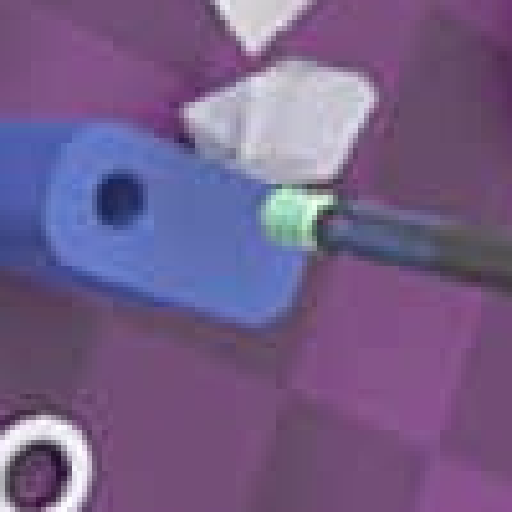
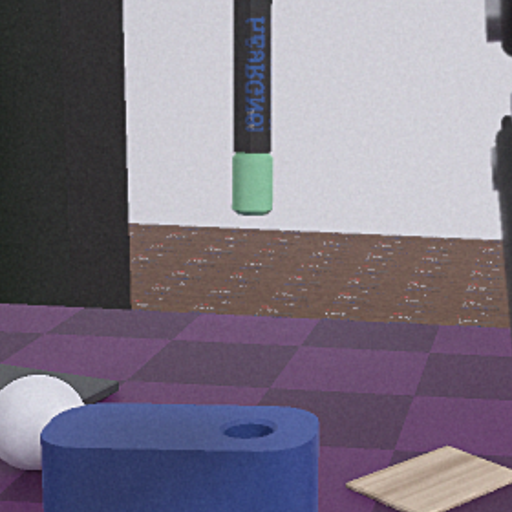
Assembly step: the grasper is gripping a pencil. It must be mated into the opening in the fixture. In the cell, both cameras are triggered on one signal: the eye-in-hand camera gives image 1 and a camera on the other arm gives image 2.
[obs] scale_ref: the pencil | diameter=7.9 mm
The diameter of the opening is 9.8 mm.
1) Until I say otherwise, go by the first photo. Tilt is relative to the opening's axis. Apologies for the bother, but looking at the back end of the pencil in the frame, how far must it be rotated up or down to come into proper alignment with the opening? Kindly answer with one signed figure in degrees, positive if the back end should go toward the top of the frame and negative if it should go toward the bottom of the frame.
+3.9°
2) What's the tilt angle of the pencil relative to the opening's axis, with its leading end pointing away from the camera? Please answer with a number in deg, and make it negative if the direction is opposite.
0.8
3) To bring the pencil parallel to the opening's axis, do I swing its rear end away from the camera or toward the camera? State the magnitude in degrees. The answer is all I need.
away, 0.8°
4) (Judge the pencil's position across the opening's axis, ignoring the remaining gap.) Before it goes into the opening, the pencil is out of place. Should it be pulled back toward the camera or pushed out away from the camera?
Pushed out
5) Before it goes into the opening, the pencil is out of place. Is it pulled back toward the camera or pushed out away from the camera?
Pulled back
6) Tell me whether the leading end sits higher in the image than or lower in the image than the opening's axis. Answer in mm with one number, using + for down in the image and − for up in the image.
0.0
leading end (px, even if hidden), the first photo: (280, 215)
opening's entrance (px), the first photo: (124, 201)
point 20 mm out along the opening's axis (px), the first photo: (192, 207)
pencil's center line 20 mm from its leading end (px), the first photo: (365, 232)
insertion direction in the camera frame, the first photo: [-0.74, -0.03, 0.67]
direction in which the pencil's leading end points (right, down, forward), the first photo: [-0.72, -0.10, 0.69]
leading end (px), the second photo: (252, 214)
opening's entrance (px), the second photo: (248, 428)
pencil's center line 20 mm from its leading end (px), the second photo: (252, 111)
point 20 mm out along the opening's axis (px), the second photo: (248, 332)
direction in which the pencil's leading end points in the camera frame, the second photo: [-0.03, 0.99, 0.13]
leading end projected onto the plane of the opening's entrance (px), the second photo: (253, 427)
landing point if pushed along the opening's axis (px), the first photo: (119, 200)
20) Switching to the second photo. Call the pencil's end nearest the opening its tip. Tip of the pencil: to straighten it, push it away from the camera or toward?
Away
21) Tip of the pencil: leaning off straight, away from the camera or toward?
Toward
